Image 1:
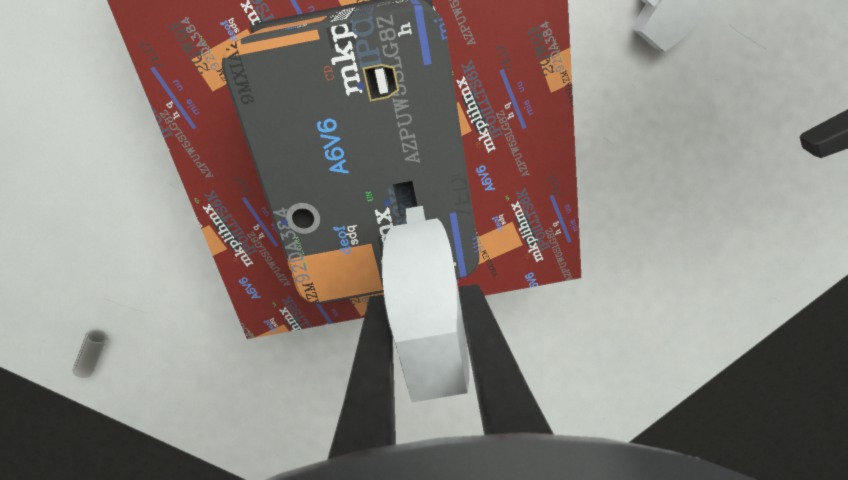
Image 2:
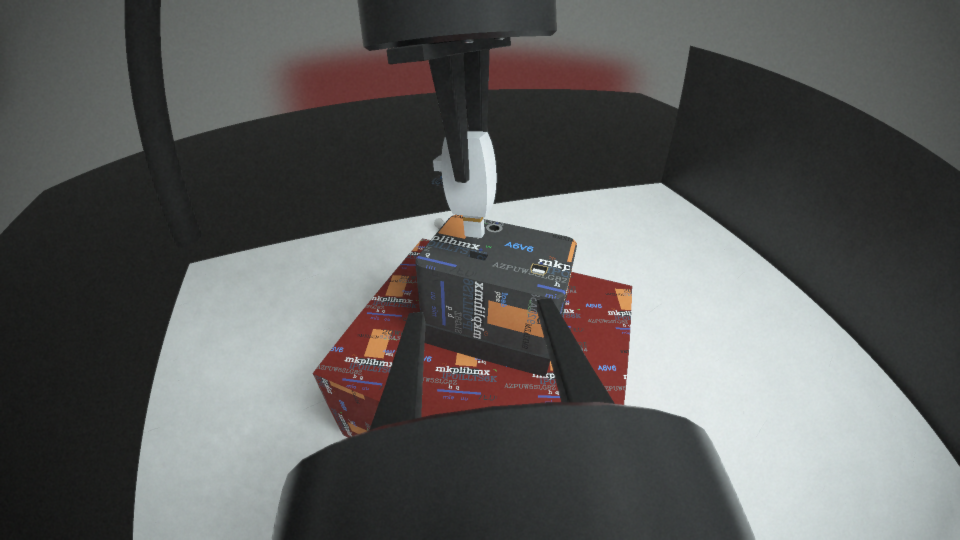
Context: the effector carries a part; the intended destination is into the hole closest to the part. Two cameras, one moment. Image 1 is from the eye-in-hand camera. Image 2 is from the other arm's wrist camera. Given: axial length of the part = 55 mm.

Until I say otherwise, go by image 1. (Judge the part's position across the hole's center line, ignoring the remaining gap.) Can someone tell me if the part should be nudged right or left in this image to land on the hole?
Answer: It should be nudged left.
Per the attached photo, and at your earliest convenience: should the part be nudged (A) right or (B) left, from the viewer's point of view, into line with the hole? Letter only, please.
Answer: B
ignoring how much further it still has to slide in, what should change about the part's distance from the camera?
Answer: make it closer
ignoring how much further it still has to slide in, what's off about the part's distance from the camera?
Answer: it's too far
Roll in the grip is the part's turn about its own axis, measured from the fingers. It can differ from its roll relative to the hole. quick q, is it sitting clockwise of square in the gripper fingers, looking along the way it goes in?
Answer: no
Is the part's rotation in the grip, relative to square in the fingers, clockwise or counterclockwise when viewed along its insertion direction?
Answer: Counterclockwise
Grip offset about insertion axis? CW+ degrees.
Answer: -5°
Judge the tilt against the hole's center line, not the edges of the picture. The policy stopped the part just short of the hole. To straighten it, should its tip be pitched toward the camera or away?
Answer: Its tip should be pitched away from the camera.
